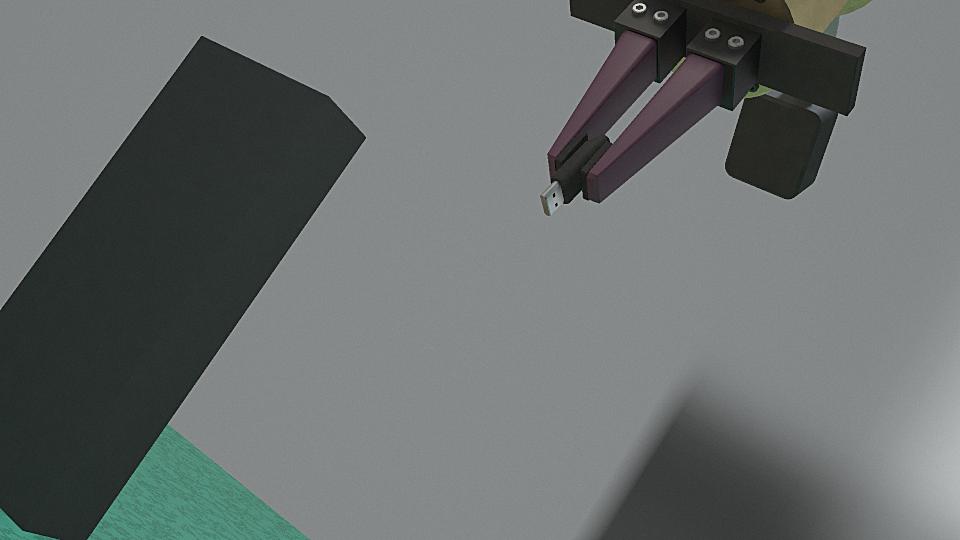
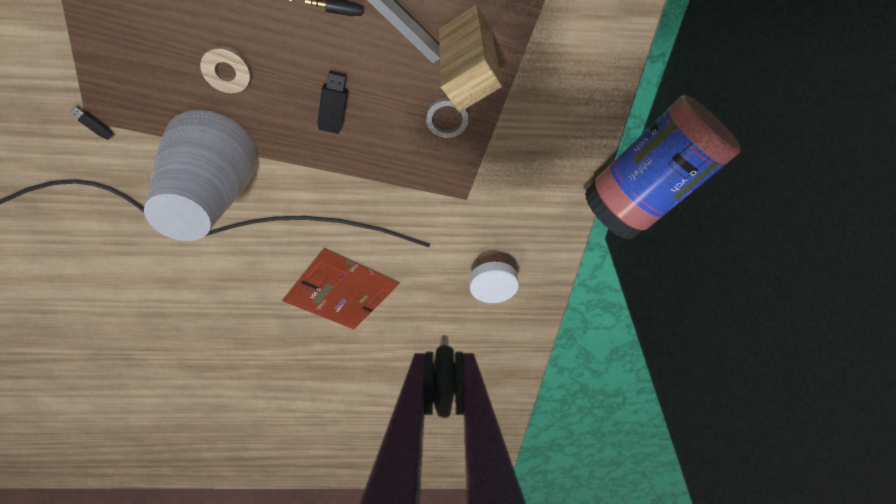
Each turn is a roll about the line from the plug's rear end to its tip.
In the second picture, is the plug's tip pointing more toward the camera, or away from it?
Away
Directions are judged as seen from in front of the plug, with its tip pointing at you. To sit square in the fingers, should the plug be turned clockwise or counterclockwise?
Clockwise
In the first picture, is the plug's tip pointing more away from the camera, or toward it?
Toward
